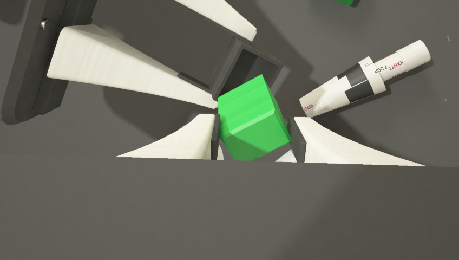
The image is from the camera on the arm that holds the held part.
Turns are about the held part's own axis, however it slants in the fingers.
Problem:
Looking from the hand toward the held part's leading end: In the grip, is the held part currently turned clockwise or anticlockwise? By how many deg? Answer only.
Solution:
31° anticlockwise
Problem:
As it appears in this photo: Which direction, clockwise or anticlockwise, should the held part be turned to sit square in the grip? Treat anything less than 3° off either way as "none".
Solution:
Clockwise
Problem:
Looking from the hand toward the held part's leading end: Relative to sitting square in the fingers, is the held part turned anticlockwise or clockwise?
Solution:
Anticlockwise
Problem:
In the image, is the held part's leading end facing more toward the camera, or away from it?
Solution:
Away
